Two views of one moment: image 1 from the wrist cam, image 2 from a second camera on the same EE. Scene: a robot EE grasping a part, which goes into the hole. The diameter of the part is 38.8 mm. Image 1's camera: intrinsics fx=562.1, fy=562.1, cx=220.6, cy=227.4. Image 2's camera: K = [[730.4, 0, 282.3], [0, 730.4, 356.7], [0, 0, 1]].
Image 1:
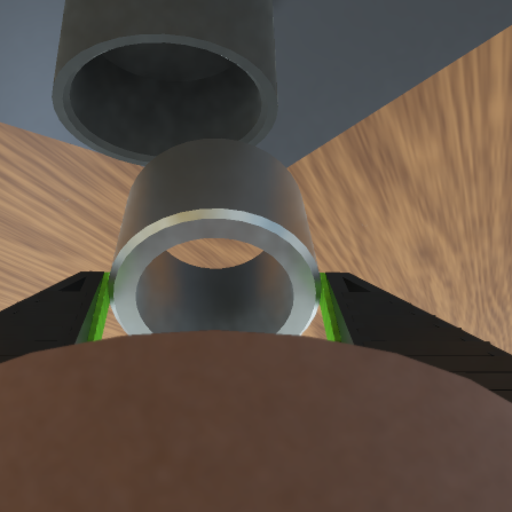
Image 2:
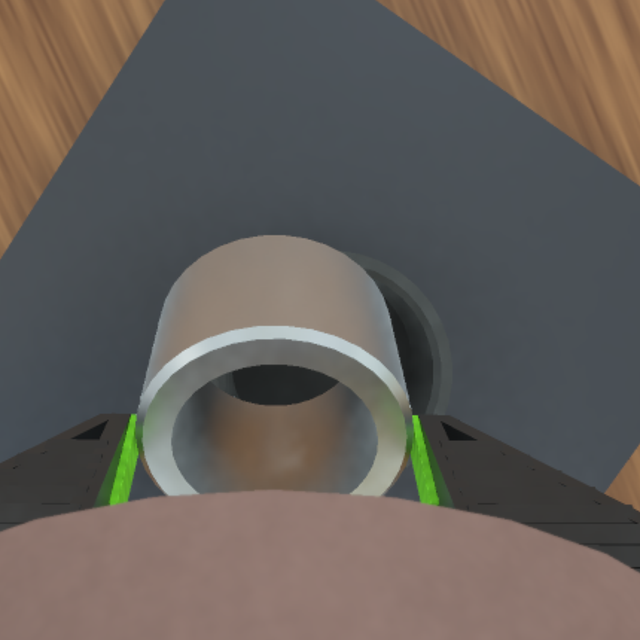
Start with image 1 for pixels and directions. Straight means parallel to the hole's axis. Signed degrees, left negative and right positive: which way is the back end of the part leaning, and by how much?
-2°

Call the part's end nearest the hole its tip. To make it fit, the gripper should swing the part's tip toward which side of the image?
Left

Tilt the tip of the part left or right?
Left

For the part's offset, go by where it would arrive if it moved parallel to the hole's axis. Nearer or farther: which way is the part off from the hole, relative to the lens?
Farther

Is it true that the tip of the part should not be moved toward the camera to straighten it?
No

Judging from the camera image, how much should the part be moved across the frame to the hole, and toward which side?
11.1 mm toward the left
